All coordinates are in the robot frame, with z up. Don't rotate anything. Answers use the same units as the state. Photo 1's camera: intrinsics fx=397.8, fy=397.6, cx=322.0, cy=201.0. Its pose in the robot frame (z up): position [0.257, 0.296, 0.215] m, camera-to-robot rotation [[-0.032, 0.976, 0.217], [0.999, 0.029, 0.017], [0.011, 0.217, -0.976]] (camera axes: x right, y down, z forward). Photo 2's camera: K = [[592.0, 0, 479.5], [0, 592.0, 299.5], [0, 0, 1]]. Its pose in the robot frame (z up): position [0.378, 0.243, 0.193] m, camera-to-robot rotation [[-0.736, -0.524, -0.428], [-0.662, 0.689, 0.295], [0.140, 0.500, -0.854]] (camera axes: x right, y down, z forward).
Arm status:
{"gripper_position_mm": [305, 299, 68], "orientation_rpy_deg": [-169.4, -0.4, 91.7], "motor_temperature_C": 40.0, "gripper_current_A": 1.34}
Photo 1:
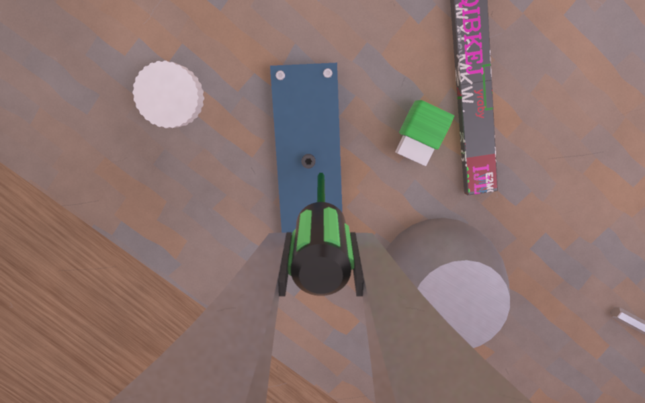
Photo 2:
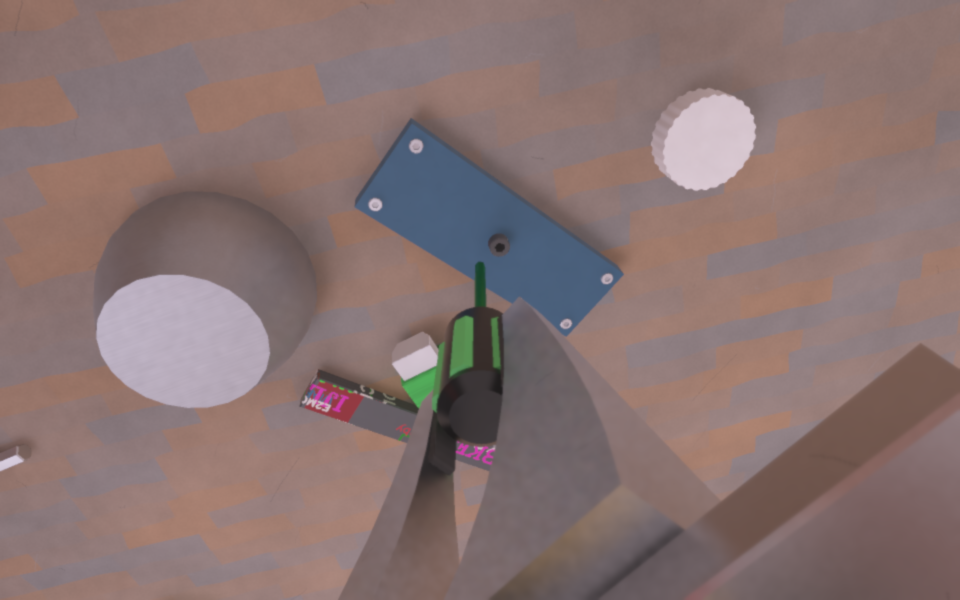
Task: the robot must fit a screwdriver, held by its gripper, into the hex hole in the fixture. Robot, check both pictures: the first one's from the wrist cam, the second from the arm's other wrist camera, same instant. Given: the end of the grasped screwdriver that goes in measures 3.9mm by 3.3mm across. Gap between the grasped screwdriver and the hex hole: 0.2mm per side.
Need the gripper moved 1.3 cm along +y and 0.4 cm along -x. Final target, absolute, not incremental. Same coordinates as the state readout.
[301, 312, 68]

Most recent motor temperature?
40.0 C
